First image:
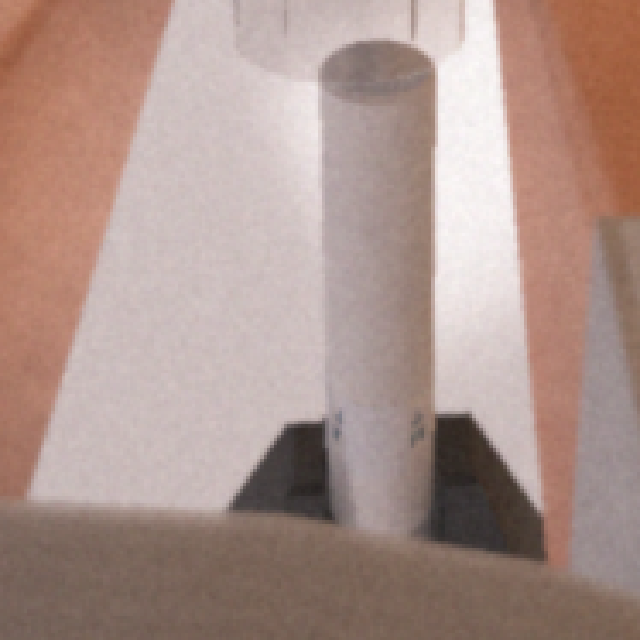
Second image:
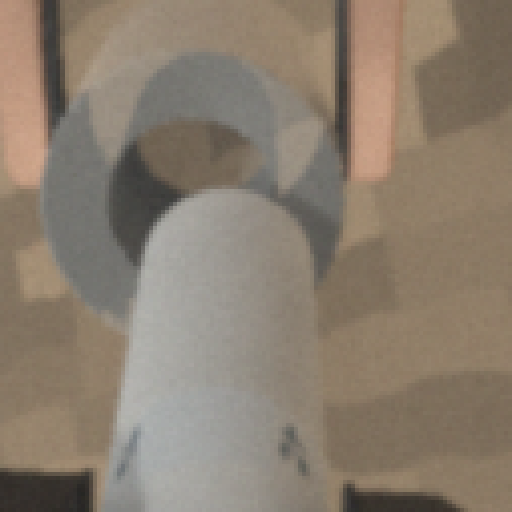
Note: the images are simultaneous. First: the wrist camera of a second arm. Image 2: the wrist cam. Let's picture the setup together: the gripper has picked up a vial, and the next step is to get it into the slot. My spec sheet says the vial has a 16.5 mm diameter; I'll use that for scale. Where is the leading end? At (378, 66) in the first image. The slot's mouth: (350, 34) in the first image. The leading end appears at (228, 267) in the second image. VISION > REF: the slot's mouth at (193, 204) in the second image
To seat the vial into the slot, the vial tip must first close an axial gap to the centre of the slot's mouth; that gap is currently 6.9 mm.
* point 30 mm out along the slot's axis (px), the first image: (352, 236)
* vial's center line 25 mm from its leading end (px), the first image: (378, 218)
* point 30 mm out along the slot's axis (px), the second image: (182, 275)
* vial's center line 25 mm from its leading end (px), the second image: (223, 360)
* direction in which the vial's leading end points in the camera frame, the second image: [-0.02, -0.42, 0.91]
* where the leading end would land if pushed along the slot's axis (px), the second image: (229, 251)
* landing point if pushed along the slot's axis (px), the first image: (377, 19)
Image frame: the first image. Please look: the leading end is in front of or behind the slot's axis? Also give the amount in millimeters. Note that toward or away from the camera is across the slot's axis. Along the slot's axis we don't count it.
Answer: 4.7 mm behind
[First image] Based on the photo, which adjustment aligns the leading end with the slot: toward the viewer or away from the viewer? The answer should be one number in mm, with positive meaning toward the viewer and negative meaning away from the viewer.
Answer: 4.7
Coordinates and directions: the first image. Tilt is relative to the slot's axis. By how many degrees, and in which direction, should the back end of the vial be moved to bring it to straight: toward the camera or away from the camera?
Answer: 5°, toward the camera
